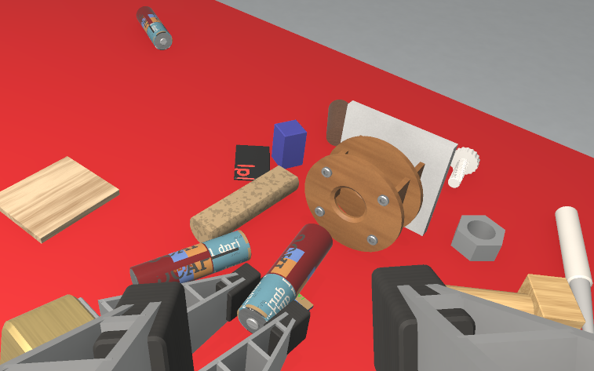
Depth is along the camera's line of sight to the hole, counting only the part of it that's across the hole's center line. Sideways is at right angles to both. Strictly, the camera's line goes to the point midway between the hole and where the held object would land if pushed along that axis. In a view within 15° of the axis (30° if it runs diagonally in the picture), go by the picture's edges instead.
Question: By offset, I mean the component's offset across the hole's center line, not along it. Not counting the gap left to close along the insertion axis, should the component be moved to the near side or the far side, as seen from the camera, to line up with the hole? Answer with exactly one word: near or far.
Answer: near
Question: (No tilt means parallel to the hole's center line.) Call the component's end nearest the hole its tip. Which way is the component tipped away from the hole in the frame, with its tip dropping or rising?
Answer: rising
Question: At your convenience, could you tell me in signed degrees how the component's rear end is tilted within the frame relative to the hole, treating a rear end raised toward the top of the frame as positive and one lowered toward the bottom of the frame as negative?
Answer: -7°
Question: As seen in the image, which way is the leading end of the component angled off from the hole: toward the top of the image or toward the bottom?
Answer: top
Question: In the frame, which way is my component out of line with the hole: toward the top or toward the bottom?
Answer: bottom
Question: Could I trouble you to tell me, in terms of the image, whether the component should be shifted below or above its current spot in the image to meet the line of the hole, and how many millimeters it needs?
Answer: Above, 1.2 mm
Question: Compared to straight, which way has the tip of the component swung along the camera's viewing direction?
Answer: Away from the camera
